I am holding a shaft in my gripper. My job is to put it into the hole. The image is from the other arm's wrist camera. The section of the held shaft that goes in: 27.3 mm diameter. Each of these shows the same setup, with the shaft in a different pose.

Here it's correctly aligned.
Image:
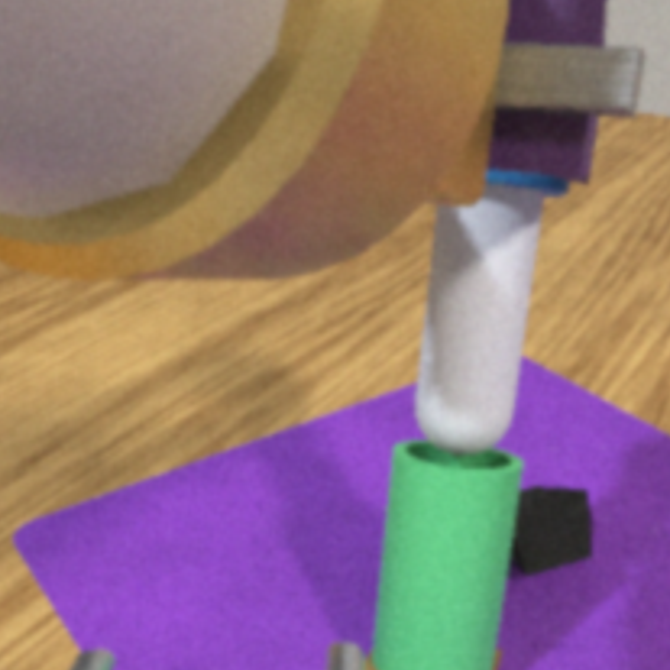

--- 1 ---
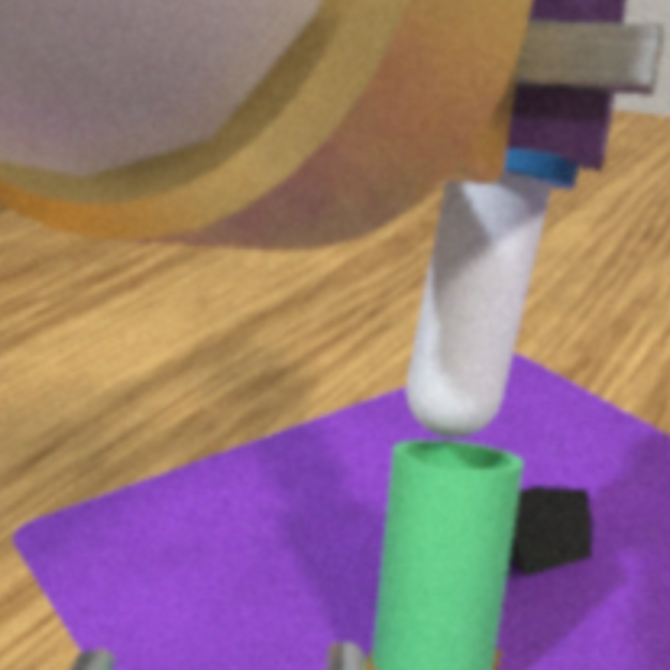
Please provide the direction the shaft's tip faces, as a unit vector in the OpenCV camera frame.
[-0.19, 0.92, 0.34]
